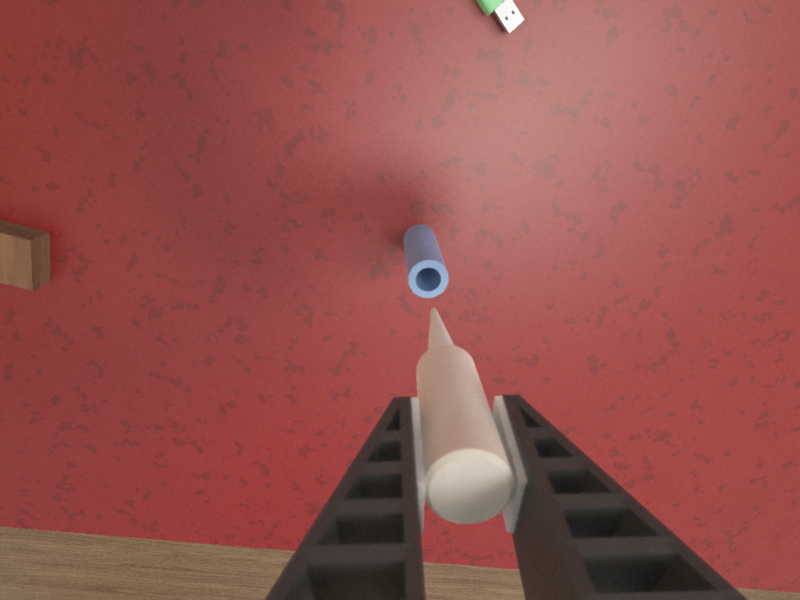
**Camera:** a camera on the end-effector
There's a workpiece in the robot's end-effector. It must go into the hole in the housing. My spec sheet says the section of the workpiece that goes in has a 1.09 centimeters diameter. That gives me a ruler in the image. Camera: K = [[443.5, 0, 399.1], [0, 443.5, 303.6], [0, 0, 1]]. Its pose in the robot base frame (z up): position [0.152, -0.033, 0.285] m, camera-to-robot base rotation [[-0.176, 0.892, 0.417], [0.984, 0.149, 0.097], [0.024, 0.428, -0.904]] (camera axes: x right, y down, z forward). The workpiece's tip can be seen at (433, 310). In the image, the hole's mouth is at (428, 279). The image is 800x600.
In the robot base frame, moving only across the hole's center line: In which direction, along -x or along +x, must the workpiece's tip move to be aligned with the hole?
-x
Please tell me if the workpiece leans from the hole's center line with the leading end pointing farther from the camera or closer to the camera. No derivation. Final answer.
farther
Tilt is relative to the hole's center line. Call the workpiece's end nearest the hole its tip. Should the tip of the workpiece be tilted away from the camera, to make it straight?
No
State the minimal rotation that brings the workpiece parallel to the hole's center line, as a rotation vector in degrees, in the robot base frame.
[-3, 7, 0]
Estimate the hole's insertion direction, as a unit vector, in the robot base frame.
[0.00, 0.00, -1.00]
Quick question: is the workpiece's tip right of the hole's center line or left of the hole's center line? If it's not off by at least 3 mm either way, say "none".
none
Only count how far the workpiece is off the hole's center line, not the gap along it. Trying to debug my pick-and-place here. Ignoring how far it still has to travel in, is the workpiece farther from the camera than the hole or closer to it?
Farther
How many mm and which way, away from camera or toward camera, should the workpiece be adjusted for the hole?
2.8 mm toward the camera.
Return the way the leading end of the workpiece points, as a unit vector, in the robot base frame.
[0.12, 0.05, -0.99]
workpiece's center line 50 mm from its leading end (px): (444, 365)
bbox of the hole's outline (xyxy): [415, 267, 441, 291]
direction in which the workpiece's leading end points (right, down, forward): [0.01, -0.31, 0.95]
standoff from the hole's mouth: 25.6 mm
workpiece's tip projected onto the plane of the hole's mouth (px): (428, 285)
